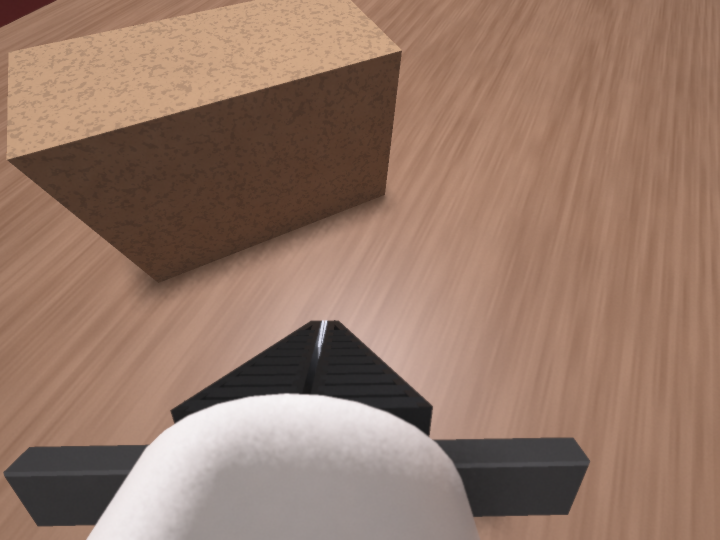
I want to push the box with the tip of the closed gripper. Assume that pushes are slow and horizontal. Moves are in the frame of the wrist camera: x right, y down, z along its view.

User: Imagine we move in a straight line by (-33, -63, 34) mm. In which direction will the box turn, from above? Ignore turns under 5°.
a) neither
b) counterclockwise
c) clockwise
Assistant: a

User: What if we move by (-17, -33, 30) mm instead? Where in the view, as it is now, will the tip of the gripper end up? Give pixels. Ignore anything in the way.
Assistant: (294, 248)

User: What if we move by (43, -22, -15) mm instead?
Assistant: (465, 273)
